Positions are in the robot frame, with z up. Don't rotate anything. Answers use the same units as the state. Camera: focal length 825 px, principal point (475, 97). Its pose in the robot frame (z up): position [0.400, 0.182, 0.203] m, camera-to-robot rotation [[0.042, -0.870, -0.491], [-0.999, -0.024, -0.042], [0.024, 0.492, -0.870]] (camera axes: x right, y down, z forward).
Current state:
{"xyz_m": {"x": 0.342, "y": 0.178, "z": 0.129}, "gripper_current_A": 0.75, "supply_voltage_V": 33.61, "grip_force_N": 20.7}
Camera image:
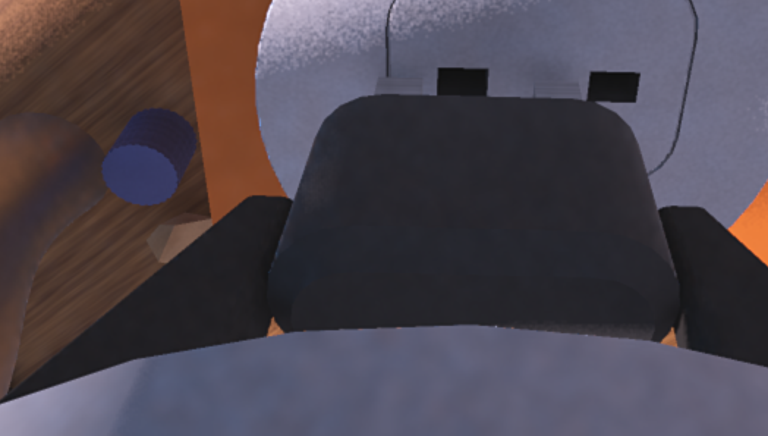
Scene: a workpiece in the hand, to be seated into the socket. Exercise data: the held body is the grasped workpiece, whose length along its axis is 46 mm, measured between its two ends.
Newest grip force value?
20.7 N
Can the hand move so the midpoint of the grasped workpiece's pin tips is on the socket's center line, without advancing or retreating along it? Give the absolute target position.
{"x": 0.342, "y": 0.169, "z": 0.129}
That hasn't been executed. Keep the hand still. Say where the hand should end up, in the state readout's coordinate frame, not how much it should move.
{"x": 0.342, "y": 0.178, "z": 0.129}
